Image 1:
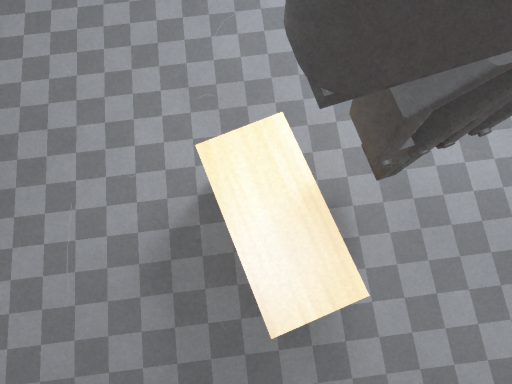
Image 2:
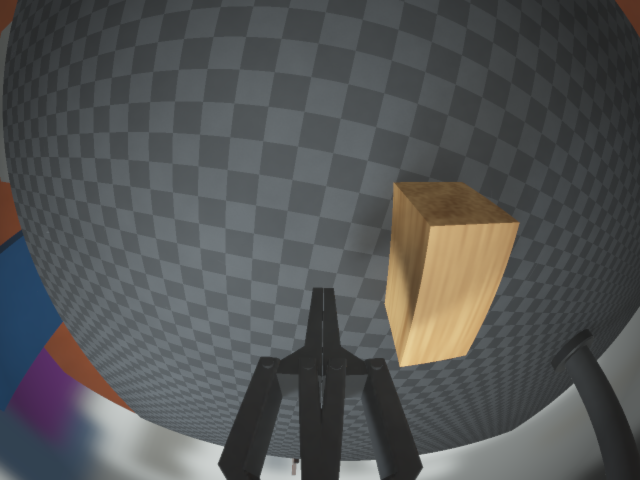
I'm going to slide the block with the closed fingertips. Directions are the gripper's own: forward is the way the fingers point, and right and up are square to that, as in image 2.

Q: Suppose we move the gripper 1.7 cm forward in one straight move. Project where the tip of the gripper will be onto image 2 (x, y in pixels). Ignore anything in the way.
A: (323, 283)

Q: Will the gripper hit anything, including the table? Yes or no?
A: No
